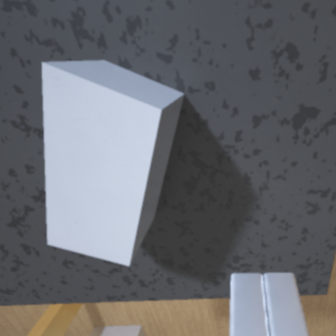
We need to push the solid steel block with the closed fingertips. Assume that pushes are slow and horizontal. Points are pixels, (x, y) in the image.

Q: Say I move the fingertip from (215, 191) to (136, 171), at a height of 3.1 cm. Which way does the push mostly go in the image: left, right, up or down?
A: left

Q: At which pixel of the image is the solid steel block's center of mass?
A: (117, 167)

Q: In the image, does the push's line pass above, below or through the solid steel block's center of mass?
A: Through it

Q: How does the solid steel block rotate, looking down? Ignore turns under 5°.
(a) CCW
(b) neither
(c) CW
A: b
